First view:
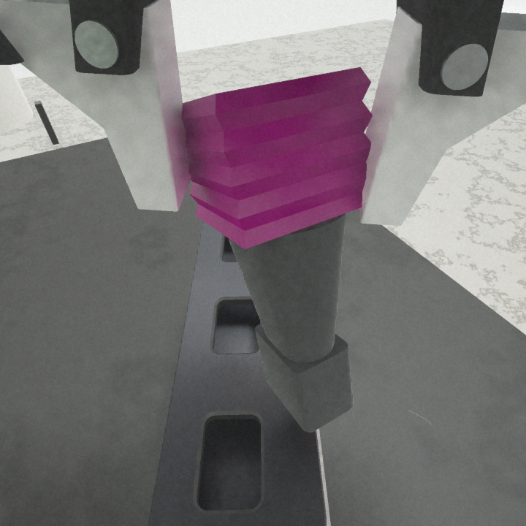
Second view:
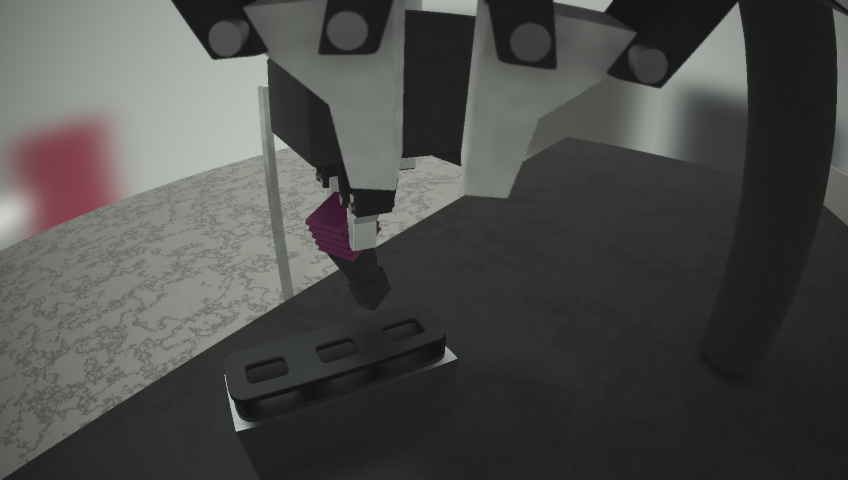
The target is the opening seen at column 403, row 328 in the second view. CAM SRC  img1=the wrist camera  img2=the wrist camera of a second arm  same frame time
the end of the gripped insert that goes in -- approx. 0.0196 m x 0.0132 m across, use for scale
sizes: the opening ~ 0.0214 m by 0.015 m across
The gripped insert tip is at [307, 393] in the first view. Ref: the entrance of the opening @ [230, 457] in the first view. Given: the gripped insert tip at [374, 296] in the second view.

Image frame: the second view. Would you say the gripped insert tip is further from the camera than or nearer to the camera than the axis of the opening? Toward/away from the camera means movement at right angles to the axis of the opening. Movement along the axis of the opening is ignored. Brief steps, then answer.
The second view: lower end at [374, 296], opening at [403, 328]
The first view: lower end at [307, 393], opening at [230, 457]
Let g be the gap along the axis, d the offset away from the second view's camera, and s the offset to the right in the second view
s ≈ -16.2 mm
In the second view it looks 19.1 mm out along the axis: 0.79 g + 0.61 d + 0.03 s = 19.1
In the first view it looks 6.5 mm out along the axis: 0.31 g - 0.65 d - 0.69 s = 6.5
Solving: g = 14.1 mm, d = 13.9 mm
Answer: Further

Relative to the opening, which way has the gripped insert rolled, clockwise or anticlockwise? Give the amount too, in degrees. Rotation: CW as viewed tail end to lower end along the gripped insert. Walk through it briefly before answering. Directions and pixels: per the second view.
Across its lower end, its midline runs from [365, 308] to [383, 285]
Matched to the opening, that would run from [360, 304] to [388, 288]
So it's rolled about 28° anticlockwise
Answer: 28° anticlockwise

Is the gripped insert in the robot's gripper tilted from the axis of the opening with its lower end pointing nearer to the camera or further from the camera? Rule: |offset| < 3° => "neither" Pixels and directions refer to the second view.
Further

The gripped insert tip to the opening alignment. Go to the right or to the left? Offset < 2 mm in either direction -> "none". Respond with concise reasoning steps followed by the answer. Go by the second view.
Lower end at [374, 296], opening at [403, 328]
Gap along the axis ≈ 14.1 mm
Pushed straight in, it lands at [375, 315]
Its miss has a component of 27.4 px to the left
Scale that way ≈ 1.7 px/mm
Offset = 27.4 / 1.7 = 16.1 mm
Answer: Right

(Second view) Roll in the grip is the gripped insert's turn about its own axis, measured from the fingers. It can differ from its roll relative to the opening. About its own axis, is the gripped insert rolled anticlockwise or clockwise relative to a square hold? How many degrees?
29° anticlockwise

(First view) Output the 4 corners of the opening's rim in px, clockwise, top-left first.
[204, 414], [260, 413], [261, 508], [194, 509]

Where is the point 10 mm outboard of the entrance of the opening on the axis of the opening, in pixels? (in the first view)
[226, 442]

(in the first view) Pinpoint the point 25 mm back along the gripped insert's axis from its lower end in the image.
[293, 305]

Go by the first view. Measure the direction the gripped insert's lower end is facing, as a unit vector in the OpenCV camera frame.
[0.18, 0.89, 0.42]

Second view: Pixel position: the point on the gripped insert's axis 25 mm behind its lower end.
[361, 267]

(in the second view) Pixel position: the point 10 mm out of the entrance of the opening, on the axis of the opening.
[403, 314]

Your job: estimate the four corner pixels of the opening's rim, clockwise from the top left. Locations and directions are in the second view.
[381, 327], [413, 317], [426, 330], [392, 341]

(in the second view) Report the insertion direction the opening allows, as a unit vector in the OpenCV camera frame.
[-0.01, 0.90, 0.43]

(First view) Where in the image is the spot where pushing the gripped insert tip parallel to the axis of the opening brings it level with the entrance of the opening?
[304, 418]

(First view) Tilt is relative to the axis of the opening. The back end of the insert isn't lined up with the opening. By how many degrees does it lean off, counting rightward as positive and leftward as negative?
-8°

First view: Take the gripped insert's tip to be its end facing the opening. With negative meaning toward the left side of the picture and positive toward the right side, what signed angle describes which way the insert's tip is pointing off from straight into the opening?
+8°
